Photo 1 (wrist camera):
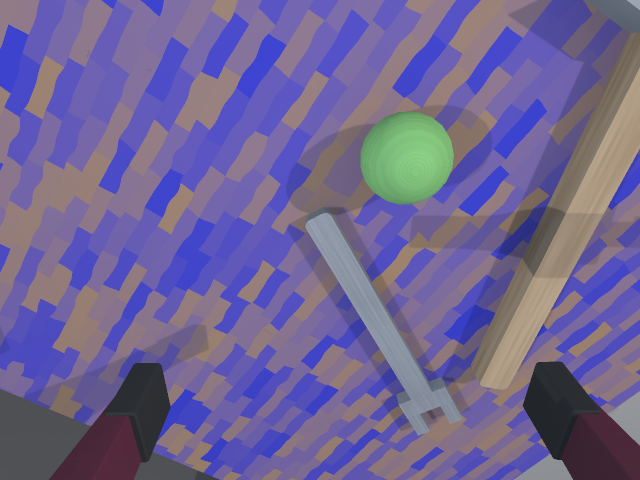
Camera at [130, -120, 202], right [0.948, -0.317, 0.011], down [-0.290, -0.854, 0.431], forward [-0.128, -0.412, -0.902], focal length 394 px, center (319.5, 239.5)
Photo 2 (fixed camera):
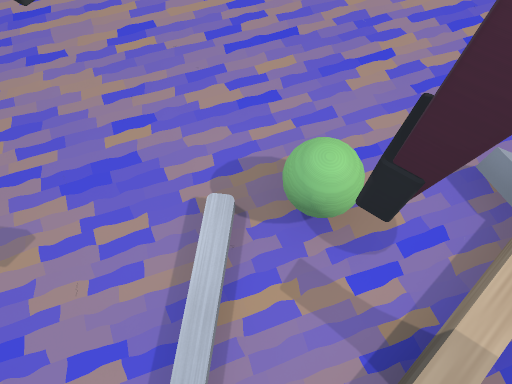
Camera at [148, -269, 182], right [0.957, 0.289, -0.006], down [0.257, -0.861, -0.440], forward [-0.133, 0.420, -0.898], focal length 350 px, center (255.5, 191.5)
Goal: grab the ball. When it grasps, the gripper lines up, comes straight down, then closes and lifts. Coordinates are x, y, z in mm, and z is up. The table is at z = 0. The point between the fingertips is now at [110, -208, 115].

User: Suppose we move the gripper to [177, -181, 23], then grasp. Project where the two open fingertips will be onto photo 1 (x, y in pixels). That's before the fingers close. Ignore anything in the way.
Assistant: [338, 153] and [573, 154]

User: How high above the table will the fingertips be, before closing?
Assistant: 23 mm

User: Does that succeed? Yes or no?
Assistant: Yes

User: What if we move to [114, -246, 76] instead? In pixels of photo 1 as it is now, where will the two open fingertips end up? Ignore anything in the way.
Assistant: [247, 375] and [501, 374]

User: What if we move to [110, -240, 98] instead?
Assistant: [222, 411] and [515, 410]
